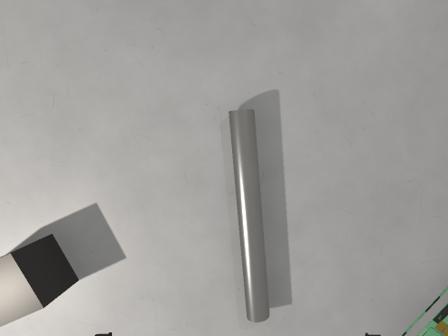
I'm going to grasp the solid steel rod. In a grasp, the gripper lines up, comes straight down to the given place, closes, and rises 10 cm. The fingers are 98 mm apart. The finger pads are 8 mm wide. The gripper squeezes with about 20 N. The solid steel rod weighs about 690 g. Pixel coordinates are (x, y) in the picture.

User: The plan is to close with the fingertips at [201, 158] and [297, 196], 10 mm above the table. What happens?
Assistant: It swings in the fingers, since they grip too far from its center of mass.
